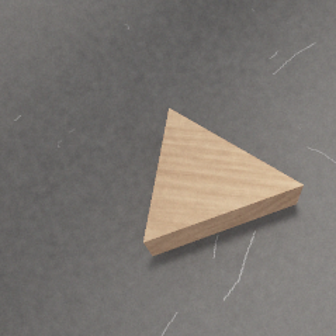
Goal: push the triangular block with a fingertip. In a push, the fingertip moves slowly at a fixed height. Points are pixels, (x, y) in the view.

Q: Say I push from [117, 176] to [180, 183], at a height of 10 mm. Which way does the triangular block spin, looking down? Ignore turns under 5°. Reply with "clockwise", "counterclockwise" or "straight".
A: straight
